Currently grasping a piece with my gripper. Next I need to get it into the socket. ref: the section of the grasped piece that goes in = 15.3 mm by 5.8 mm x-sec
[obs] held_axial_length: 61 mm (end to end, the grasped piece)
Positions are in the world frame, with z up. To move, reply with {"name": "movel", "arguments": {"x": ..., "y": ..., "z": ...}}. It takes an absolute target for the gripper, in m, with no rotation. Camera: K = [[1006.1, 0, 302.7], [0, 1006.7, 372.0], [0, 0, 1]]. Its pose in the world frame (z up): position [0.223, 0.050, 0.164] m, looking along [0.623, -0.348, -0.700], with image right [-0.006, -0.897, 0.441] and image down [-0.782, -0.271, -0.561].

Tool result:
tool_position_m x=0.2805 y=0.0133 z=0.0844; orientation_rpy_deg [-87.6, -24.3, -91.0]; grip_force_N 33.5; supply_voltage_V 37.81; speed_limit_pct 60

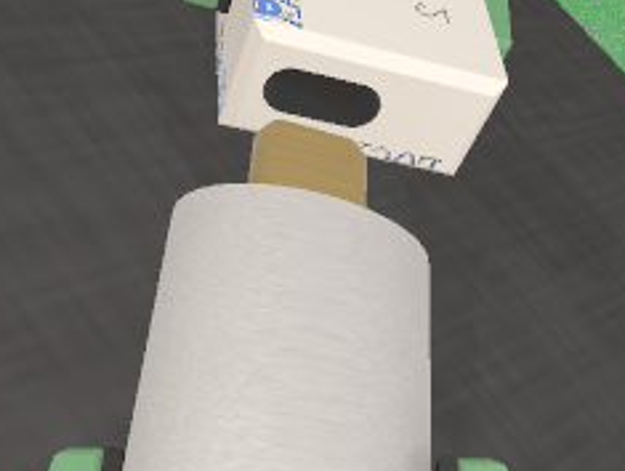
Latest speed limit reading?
60%
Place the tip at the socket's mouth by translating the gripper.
{"name": "movel", "arguments": {"x": 0.2912, "y": 0.0114, "z": 0.0843}}
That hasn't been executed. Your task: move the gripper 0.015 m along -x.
{"name": "movel", "arguments": {"x": 0.2655, "y": 0.0133, "z": 0.0844}}
